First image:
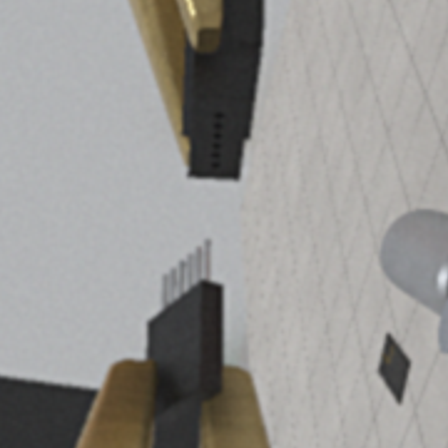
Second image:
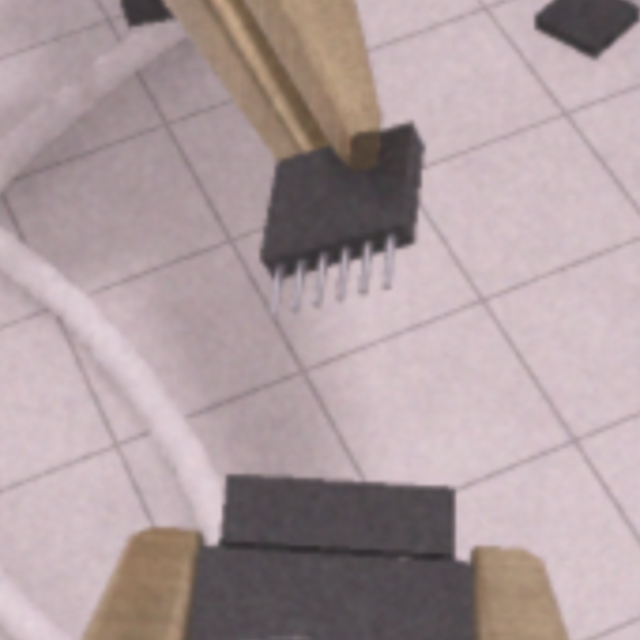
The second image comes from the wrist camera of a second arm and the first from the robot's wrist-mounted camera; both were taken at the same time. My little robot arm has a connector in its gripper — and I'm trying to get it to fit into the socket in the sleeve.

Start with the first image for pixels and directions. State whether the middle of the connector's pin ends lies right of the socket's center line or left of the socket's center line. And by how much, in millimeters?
3.7 mm left
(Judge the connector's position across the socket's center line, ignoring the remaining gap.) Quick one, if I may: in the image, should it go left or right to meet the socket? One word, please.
right
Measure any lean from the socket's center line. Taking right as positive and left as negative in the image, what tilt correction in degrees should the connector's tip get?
2°
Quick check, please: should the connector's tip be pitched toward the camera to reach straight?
No
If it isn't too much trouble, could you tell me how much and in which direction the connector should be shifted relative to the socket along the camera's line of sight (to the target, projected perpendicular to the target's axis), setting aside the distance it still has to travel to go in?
2.4 mm away from the camera
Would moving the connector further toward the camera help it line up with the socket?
No
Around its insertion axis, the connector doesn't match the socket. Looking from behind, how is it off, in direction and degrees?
Clockwise by 27°
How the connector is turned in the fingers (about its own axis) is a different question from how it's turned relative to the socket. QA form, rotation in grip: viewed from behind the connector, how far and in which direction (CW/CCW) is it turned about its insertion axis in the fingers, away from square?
27° CW
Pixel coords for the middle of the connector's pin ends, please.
[185, 258]
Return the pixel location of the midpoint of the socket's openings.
[217, 141]
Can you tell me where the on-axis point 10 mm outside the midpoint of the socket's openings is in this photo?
[214, 196]
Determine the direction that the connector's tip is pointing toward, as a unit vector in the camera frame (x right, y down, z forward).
[0.03, -0.92, 0.40]
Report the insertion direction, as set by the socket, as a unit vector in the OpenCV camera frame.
[0.06, -0.89, 0.45]
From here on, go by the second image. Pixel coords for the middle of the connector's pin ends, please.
[328, 301]
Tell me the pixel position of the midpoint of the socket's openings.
[339, 504]
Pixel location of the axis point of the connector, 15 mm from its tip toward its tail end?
[343, 200]
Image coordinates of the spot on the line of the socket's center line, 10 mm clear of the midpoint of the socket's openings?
[344, 422]
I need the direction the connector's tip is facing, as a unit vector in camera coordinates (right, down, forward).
[-0.09, 0.80, -0.59]
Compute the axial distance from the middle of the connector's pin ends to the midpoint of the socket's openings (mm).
22.4
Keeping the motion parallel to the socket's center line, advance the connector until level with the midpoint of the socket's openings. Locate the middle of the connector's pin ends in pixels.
[316, 480]
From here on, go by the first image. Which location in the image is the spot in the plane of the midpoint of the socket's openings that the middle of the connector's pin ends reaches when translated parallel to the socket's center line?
[193, 131]
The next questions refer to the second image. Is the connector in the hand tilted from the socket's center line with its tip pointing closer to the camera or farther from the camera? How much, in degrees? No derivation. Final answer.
2 degrees closer
